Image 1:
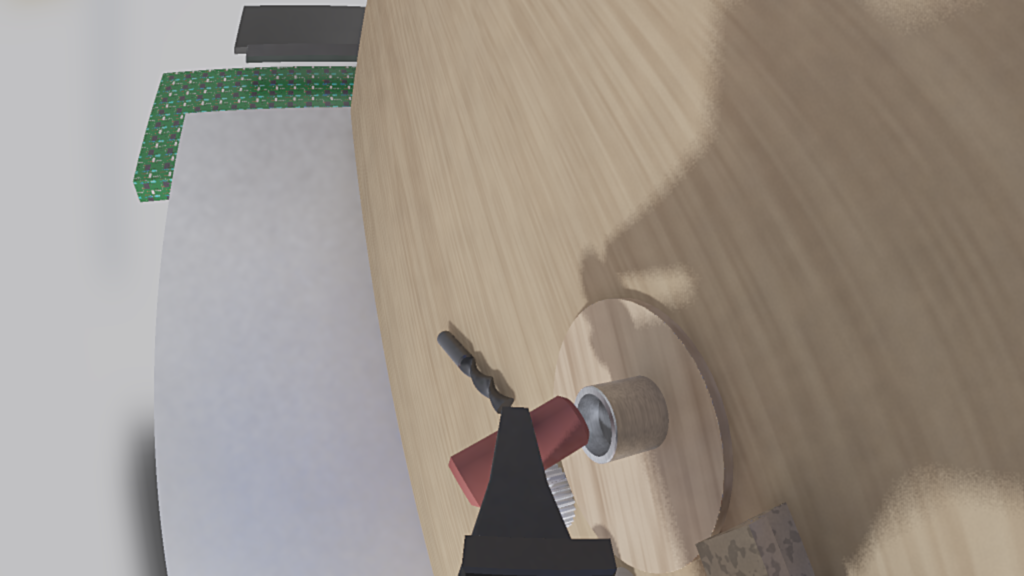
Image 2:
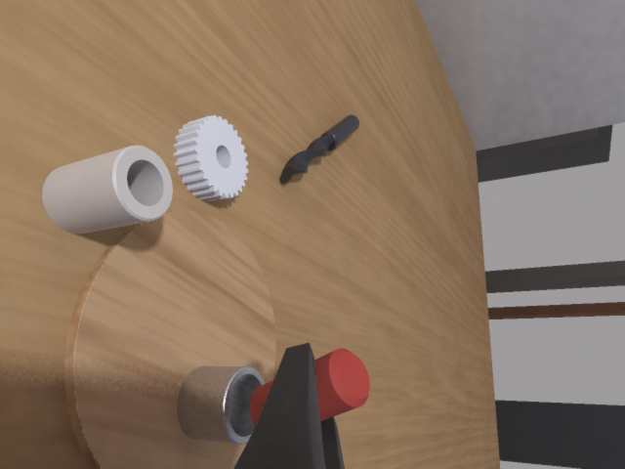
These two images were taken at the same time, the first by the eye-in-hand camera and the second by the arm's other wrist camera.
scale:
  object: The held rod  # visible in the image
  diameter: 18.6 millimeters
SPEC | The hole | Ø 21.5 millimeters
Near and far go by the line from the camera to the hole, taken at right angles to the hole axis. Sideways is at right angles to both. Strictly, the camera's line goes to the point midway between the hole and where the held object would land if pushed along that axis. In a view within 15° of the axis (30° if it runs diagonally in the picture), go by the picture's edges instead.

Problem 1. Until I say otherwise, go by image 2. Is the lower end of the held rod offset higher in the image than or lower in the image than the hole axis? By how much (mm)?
2.2 mm lower
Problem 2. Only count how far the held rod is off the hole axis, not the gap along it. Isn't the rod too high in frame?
No
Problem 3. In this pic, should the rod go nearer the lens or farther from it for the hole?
Nearer
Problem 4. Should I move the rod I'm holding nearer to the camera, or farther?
I should move it nearer.
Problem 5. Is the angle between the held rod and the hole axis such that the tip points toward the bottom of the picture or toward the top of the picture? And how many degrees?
17.3° down
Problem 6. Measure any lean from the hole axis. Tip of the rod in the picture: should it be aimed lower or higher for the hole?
higher
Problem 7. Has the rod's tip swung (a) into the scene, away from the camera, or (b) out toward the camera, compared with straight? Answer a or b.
a
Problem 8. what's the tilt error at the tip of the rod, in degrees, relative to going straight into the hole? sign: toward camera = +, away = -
-16.7°
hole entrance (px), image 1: (593, 425)
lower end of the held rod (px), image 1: (576, 417)
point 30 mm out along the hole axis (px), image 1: (509, 443)
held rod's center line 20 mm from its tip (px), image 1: (523, 449)
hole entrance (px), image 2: (247, 404)
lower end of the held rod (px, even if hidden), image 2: (266, 412)
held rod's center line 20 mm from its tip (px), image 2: (303, 396)
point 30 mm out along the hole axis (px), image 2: (320, 409)
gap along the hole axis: 6.2 mm
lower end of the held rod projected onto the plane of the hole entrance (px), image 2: (252, 411)
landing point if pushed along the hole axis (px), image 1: (593, 413)
